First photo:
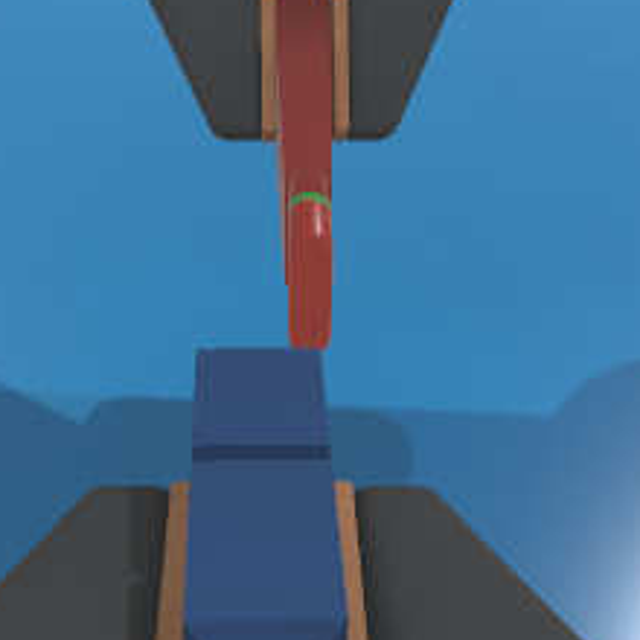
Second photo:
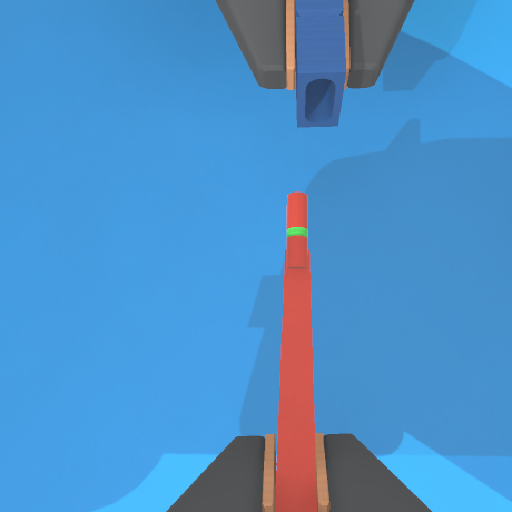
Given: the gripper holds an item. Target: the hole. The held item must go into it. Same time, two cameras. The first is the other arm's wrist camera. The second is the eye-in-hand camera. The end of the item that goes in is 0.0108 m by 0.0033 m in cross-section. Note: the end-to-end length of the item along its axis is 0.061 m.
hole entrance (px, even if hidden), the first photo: (258, 449)
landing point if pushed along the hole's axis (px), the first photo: (325, 443)
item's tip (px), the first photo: (310, 297)
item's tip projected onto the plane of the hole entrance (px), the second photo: (294, 101)
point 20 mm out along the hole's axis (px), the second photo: (323, 216)
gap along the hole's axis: 18.3 mm
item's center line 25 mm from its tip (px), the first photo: (304, 159)
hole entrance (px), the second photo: (319, 102)
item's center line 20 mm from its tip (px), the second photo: (296, 327)
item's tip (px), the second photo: (297, 205)
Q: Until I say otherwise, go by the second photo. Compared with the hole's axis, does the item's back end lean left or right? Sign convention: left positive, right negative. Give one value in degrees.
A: +2
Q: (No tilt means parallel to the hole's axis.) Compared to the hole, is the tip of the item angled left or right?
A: Right.
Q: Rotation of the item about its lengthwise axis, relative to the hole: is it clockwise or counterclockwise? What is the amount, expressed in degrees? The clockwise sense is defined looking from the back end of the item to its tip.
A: 0°
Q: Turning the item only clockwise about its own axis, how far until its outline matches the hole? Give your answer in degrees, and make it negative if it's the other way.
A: 0
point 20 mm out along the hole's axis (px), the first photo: (254, 290)
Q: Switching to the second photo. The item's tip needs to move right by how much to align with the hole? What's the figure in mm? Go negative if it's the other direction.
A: +4.2
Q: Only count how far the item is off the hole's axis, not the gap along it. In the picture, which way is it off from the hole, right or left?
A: left
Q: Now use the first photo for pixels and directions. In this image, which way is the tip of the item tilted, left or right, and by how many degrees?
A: Left, 2 degrees
